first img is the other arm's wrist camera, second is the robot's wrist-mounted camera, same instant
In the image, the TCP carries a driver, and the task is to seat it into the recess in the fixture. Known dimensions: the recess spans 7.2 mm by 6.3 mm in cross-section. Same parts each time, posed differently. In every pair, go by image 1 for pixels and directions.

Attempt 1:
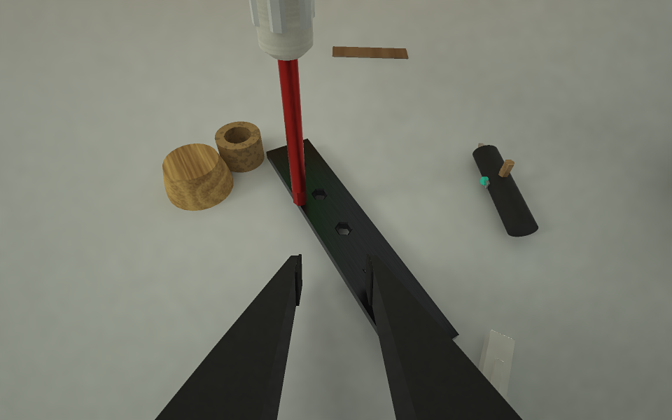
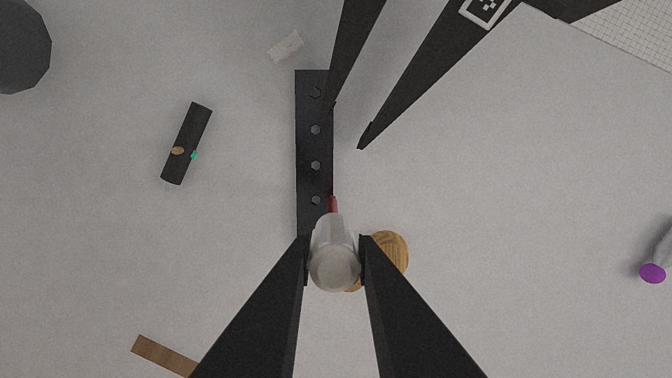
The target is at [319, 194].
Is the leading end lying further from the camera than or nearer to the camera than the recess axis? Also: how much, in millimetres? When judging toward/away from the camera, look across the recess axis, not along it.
5 mm nearer

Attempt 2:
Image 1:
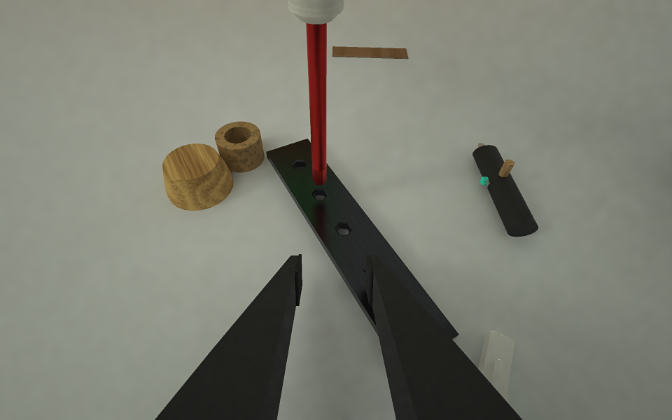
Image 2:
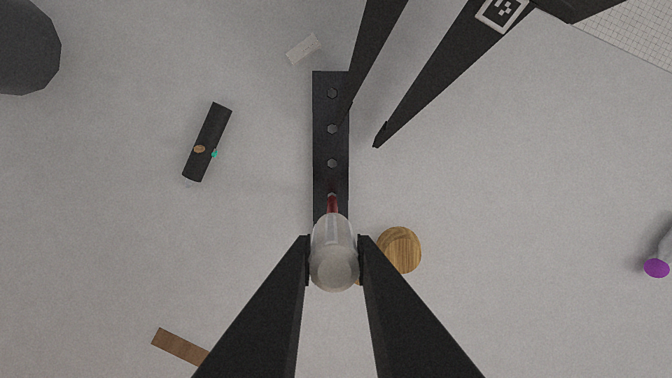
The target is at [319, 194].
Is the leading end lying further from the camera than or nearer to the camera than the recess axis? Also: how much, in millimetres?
0 mm

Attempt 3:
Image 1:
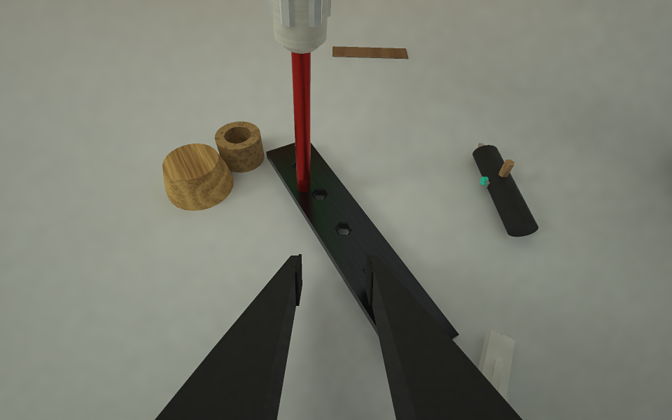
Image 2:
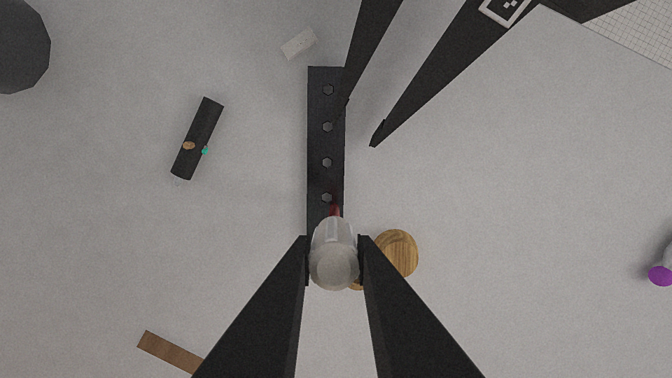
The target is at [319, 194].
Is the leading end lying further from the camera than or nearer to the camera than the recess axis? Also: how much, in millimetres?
4 mm further

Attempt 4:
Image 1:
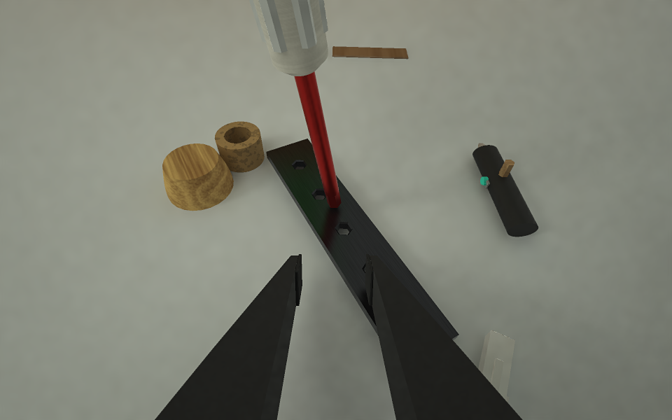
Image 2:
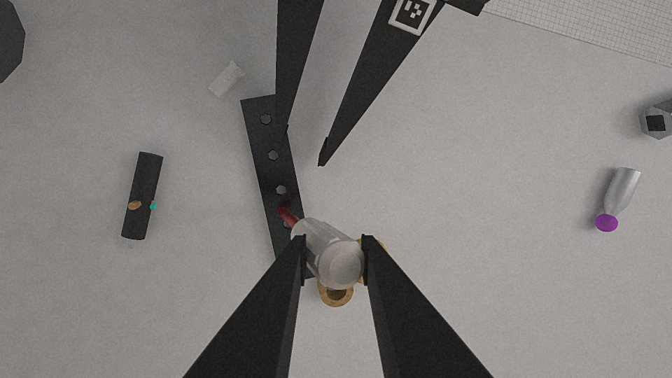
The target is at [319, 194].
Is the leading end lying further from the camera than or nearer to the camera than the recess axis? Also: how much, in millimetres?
8 mm nearer

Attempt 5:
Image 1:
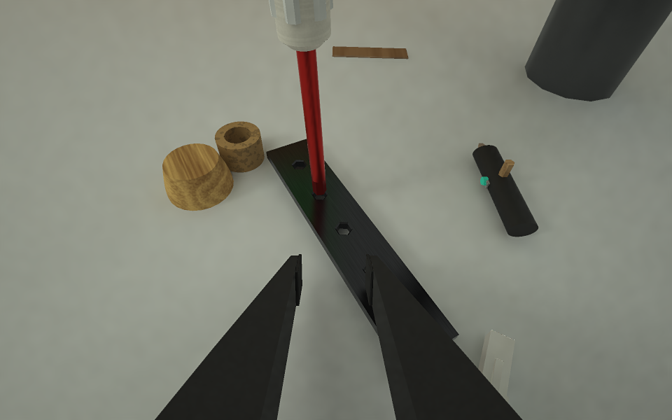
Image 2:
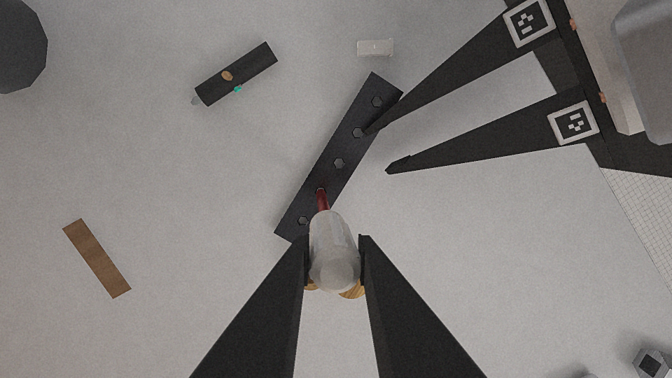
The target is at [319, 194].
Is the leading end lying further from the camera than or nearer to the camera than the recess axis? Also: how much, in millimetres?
0 mm
